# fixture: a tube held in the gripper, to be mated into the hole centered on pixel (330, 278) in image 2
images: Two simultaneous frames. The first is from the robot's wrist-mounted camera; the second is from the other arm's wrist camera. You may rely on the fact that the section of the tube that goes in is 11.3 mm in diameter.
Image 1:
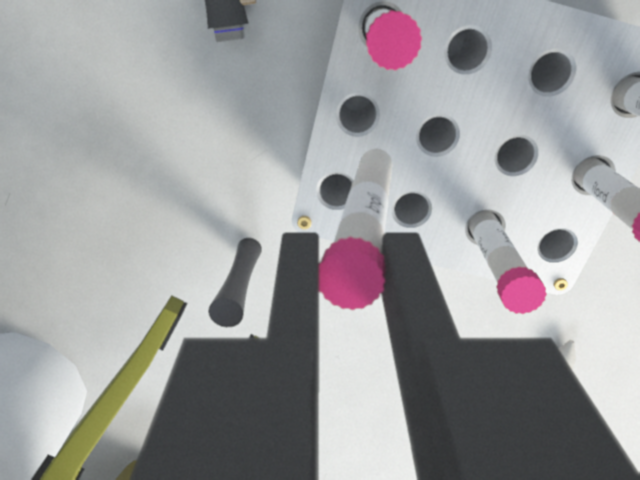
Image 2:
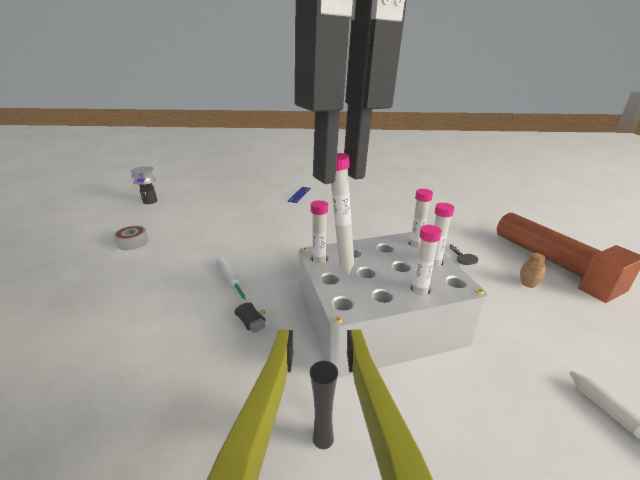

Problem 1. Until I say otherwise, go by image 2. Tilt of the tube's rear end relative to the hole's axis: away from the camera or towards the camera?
towards

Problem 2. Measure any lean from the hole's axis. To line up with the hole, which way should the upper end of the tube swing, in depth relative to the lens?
Away from the lens

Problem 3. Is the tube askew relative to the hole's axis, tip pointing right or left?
right

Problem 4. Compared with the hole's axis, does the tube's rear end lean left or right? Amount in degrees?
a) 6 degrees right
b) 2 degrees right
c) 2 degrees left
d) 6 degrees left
d

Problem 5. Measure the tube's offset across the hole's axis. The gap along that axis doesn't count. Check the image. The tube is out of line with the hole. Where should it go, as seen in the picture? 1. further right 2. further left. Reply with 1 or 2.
2

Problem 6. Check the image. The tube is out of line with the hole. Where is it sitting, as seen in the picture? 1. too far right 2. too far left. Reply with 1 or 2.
1

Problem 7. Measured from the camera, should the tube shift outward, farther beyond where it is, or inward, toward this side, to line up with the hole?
Outward

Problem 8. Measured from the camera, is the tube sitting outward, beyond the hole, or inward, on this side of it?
Inward
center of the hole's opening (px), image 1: (357, 115)
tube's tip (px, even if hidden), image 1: (377, 156)
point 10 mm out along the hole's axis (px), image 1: (358, 121)
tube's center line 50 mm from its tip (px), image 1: (366, 206)
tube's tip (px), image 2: (347, 273)
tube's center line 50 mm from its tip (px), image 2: (342, 215)
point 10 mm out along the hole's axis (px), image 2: (330, 267)
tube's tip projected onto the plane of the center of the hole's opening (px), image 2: (346, 284)
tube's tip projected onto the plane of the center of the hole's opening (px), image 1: (376, 148)

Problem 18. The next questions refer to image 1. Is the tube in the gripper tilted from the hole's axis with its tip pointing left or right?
right

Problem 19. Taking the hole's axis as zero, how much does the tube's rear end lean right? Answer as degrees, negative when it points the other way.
-7

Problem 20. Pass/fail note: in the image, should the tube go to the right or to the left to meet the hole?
To the left

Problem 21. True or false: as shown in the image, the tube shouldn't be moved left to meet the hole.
False
